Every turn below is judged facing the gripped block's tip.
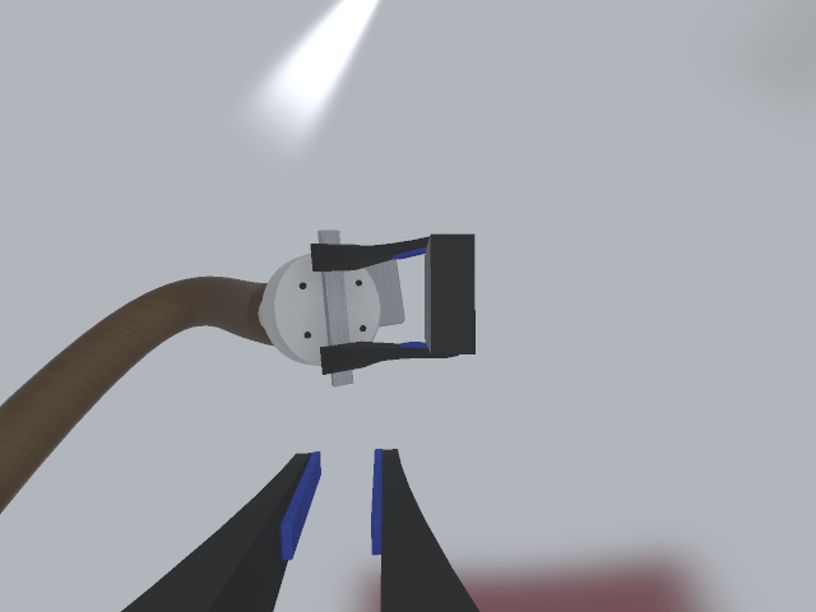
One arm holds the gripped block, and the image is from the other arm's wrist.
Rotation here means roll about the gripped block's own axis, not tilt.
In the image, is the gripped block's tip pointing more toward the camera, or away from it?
Toward

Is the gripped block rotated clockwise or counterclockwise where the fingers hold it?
Clockwise
